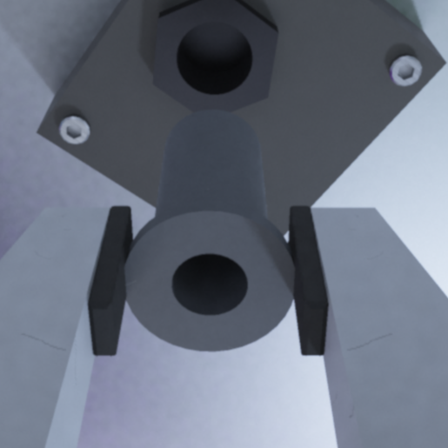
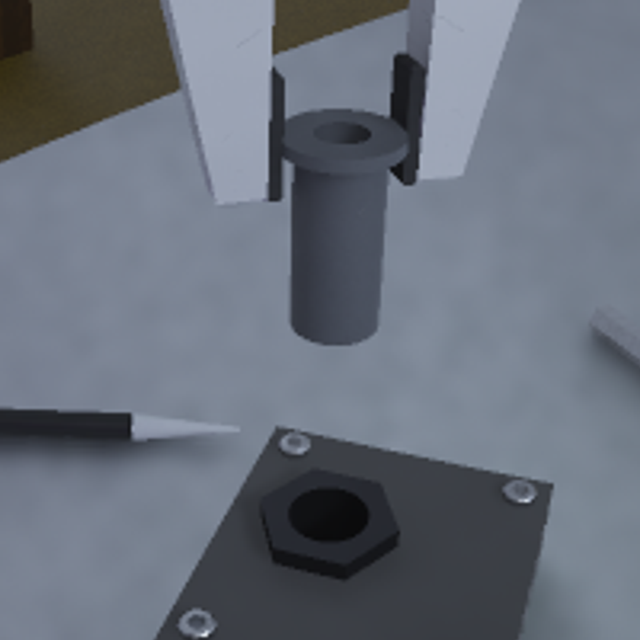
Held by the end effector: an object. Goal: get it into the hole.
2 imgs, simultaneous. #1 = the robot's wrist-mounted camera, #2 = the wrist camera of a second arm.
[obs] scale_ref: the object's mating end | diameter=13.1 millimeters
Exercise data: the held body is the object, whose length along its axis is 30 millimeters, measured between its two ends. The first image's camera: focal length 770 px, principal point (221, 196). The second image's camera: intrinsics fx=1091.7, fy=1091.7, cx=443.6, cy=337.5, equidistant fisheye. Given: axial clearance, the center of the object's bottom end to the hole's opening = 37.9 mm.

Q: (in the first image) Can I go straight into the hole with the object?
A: Yes. It's lined up and straight, so slide it straight in.
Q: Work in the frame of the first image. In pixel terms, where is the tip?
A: (212, 154)
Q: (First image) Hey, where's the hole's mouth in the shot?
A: (214, 59)
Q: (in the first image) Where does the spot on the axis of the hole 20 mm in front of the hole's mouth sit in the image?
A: (213, 102)
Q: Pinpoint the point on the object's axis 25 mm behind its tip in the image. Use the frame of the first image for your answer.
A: (210, 259)
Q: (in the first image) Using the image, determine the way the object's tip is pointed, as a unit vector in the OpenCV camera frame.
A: [0.00, -0.50, 0.87]
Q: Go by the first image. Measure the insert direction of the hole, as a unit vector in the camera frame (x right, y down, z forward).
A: [0.00, -0.49, 0.87]
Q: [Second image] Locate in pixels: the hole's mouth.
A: (328, 514)
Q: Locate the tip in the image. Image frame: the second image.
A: (334, 321)
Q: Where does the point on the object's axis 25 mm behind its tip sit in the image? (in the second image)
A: (340, 164)
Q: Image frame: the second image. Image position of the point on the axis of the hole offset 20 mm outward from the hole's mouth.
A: (330, 419)
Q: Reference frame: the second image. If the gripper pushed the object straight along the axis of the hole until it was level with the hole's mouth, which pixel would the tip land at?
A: (329, 513)
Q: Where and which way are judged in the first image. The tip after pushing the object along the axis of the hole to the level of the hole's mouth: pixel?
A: (215, 58)
